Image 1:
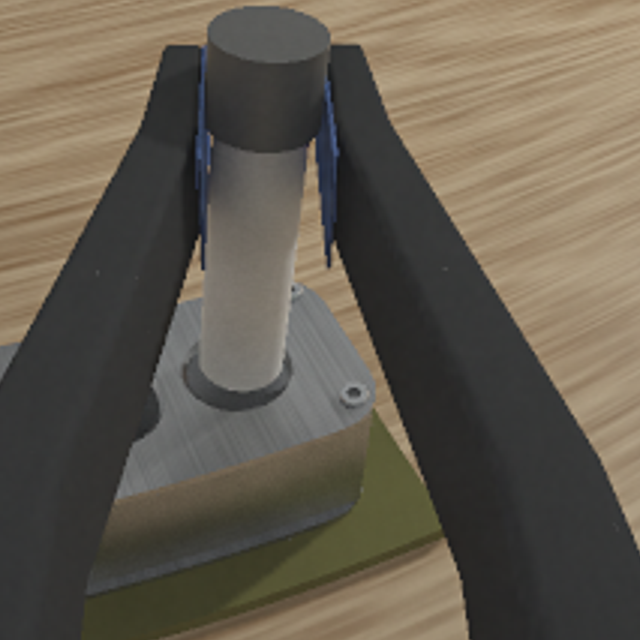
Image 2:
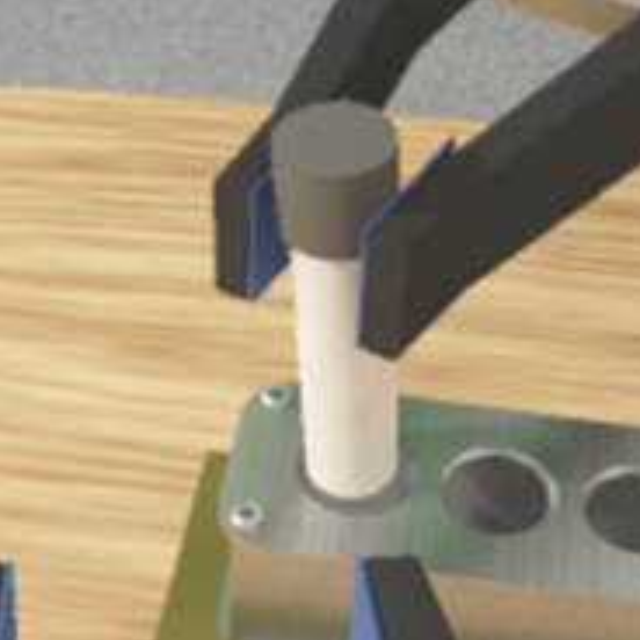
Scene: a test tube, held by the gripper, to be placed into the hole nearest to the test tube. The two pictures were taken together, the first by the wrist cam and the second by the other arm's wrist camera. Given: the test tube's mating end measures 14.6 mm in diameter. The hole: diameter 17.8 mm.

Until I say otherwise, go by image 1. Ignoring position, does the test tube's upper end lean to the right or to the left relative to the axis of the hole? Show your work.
Leading end at [240, 364]
50 mm back along its center line: [260, 131]
If it were straight, that would be at [238, 144]
The difference has a component of 23.0 px to the right
At about 6.77 px/mm, that's 23.0 / 6.77 = 3.4 mm
Its upper end leans asin(3.4 / 50) = 4° that way, so its leading end points to the left
Final answer: Right

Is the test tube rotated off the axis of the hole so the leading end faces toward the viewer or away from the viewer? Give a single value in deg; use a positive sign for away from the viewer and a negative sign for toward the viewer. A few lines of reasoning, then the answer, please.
If it were straight, the test tube would be seen about 40° from end-on
It's seen about 44° from end-on
Its upper end leans 44 - 40 = 4° away from the viewer, so its leading end points toward the viewer
Final answer: -4

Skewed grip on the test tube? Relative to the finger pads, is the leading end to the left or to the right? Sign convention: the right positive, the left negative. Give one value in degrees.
-4
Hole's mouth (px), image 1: [237, 368]
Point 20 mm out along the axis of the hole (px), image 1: [236, 291]
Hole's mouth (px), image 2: [356, 471]
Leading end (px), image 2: [352, 467]
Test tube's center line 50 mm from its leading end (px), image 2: [340, 233]
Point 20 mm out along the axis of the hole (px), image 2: [364, 383]
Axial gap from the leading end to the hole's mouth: 0.8 mm
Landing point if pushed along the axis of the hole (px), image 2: [352, 470]
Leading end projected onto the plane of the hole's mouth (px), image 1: [240, 367]

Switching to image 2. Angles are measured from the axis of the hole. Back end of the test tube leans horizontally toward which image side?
Left
